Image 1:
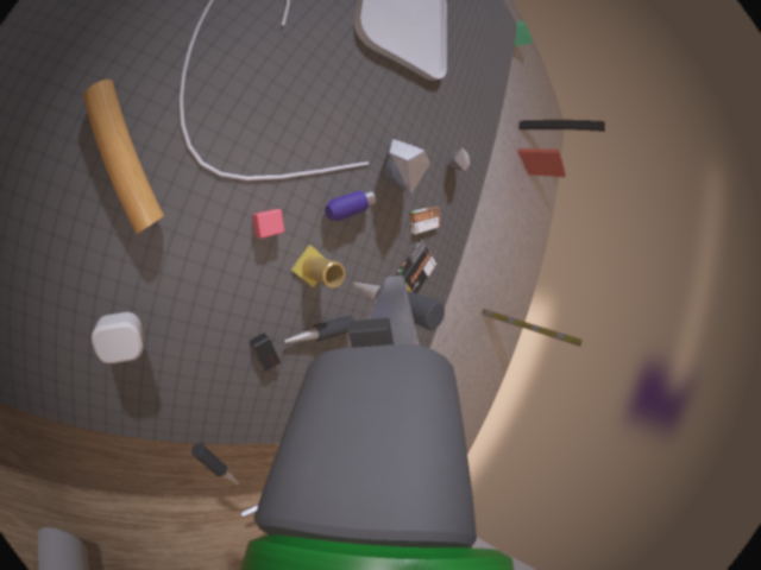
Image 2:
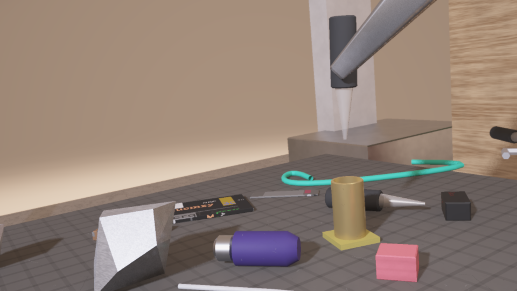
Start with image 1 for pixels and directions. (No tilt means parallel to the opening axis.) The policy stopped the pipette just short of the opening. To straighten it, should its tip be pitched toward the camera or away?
Its tip should be pitched toward the camera.
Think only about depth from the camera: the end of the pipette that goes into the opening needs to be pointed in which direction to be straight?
Toward the camera
